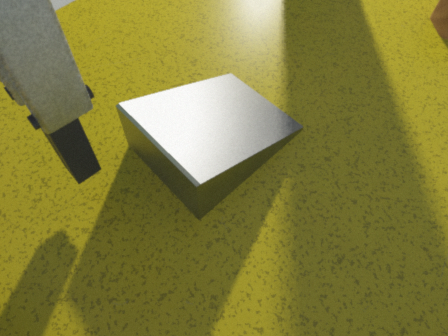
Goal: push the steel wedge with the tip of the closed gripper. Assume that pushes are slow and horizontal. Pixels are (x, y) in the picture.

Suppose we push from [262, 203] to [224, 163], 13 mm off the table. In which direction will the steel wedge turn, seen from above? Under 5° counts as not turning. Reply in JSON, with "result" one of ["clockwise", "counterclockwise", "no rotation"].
{"result": "no rotation"}
